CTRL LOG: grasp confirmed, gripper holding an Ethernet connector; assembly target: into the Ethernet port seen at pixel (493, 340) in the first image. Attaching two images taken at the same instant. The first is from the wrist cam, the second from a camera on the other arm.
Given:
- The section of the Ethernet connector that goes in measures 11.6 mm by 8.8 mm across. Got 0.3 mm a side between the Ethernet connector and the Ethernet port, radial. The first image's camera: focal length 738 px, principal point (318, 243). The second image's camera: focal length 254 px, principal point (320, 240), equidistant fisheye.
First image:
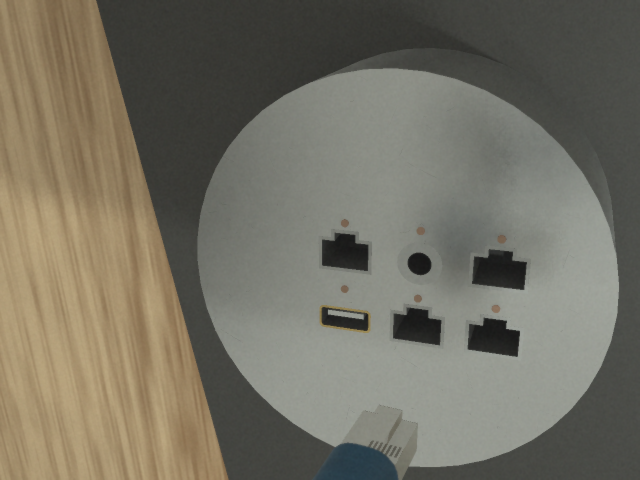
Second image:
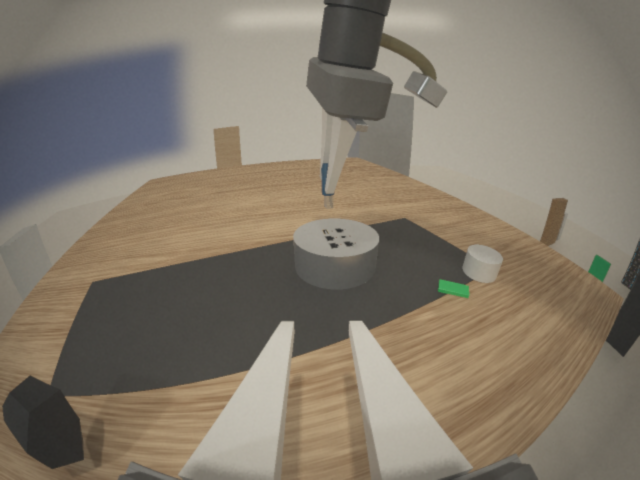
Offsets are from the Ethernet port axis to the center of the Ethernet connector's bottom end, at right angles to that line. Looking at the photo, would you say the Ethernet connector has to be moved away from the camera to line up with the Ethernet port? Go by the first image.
No
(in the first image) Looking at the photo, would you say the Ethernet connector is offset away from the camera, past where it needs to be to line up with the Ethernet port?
Yes
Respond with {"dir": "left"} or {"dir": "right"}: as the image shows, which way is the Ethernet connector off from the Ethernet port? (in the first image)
{"dir": "left"}
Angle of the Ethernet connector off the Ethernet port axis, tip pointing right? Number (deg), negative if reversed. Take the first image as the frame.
5
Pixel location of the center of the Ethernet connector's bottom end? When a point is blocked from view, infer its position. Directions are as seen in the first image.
(390, 429)
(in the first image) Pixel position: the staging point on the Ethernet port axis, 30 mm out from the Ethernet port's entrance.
(476, 405)
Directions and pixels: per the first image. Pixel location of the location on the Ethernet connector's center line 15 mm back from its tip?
(364, 473)
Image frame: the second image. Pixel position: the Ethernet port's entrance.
(333, 245)
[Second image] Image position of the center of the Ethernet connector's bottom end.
(328, 207)
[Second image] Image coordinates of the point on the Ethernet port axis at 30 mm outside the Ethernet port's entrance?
(334, 221)
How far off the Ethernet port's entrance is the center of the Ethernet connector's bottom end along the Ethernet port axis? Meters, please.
0.0405 m
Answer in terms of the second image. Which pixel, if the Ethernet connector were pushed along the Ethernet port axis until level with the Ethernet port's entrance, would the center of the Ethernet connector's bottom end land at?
(327, 239)
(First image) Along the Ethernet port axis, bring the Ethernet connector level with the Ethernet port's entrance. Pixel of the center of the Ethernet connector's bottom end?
(428, 339)
